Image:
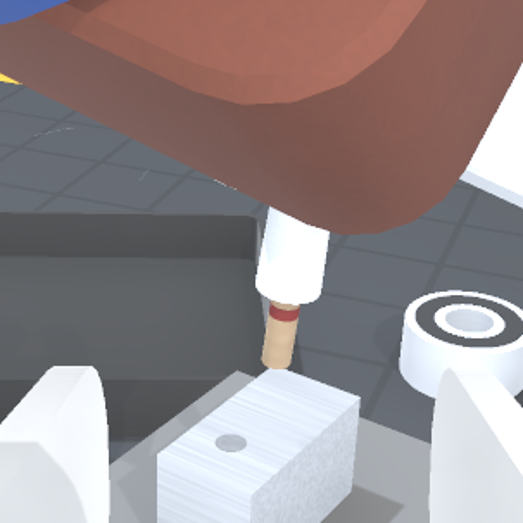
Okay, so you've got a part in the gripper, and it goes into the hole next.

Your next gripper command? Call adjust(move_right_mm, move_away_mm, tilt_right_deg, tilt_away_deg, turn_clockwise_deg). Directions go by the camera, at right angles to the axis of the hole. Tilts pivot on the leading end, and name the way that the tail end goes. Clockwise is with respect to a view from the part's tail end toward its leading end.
adjust(-8.1, -3.7, -5, 3, 0)
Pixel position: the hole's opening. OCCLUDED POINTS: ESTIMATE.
(231, 443)
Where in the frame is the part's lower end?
(275, 361)
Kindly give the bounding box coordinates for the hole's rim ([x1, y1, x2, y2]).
[215, 433, 246, 452]
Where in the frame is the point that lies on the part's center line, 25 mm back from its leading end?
(294, 248)
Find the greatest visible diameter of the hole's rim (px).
32 px
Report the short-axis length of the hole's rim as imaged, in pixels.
18 px
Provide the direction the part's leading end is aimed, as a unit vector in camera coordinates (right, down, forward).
[-0.14, 0.84, 0.53]
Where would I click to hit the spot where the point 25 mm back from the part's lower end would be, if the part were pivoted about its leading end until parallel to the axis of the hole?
(282, 245)
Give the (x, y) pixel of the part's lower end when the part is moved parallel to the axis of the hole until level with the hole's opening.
(271, 434)
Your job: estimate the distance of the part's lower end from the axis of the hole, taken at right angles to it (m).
0.0089 m
